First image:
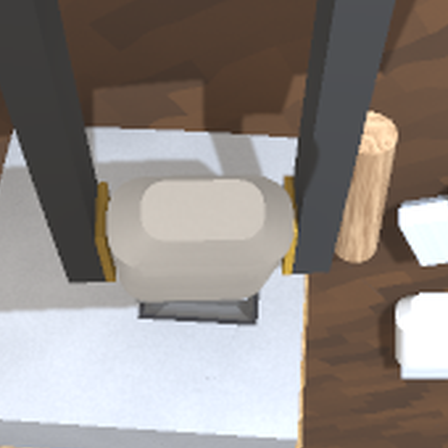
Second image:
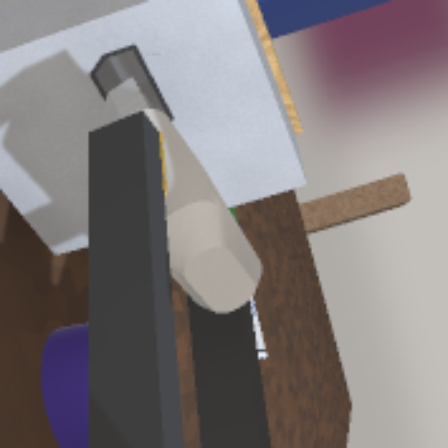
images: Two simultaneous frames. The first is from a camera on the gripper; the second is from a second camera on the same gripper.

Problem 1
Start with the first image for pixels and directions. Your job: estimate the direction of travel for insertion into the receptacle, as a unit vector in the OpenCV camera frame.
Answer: [-0.08, 0.31, 0.95]

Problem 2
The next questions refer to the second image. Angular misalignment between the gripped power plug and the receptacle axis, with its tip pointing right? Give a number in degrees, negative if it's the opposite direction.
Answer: -14

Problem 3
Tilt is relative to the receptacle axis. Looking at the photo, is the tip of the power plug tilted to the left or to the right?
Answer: To the left.

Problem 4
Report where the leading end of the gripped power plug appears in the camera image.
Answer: (137, 122)

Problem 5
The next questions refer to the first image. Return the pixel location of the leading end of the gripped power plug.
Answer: (190, 278)

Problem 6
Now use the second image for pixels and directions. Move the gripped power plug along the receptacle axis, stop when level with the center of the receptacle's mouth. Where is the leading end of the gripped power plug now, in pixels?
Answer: (136, 95)

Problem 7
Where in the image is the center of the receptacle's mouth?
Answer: (129, 91)

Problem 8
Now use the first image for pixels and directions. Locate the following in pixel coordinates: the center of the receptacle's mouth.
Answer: (199, 294)

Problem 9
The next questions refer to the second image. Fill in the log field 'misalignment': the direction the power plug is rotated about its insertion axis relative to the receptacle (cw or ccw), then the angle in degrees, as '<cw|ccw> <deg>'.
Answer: ccw 7

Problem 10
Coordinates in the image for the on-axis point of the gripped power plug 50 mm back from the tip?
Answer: (219, 279)

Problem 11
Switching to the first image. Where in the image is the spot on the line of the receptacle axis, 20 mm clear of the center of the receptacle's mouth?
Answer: (196, 245)

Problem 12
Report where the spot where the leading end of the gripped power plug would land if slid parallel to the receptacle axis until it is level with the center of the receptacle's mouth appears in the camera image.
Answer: (192, 298)

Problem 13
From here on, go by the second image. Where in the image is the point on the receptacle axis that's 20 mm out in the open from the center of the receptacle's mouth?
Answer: (132, 157)

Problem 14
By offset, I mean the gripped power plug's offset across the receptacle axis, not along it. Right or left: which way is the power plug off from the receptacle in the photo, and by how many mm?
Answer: Right, 1 mm

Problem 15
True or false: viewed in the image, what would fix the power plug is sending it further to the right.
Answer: False

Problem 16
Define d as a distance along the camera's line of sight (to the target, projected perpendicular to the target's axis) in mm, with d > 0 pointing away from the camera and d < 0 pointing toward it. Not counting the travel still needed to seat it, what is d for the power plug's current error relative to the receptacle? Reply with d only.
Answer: 1

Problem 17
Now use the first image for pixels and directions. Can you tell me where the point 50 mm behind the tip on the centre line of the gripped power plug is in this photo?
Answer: (202, 210)

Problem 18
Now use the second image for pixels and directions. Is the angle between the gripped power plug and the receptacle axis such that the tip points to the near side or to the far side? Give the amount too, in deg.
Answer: Far side, 11 degrees

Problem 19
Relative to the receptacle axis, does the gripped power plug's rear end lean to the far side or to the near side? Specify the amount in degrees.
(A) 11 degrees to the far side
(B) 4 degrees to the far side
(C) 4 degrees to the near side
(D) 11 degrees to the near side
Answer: D

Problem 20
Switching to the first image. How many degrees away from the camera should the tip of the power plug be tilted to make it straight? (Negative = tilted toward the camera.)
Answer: -18°
